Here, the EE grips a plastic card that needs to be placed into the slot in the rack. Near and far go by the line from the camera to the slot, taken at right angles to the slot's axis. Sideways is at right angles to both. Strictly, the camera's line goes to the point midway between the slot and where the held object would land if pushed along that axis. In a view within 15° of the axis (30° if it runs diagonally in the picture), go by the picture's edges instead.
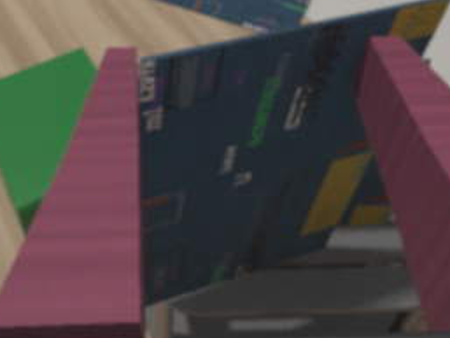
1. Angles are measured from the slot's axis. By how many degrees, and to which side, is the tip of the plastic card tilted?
3° to the left
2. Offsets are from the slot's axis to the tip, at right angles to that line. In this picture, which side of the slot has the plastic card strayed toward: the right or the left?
It has strayed toward the left.
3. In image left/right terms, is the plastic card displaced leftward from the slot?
Yes
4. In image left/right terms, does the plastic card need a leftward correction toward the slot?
No
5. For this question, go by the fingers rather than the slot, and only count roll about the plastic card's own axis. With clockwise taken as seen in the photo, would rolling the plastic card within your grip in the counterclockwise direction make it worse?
Yes
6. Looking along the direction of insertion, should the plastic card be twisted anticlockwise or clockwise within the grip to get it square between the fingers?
clockwise
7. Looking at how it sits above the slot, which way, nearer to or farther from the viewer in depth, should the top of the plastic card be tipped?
Toward the viewer
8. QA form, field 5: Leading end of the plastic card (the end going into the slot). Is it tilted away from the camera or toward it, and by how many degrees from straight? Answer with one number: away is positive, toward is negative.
-2°
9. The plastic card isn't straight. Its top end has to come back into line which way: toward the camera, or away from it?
toward
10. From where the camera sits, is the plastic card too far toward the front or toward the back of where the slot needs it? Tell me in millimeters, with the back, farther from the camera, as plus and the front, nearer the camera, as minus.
-10.9 mm
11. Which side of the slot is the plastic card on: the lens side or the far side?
the lens side
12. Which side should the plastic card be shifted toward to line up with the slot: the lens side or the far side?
the far side
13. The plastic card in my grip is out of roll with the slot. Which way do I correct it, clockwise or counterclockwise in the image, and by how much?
Clockwise, by 17°.
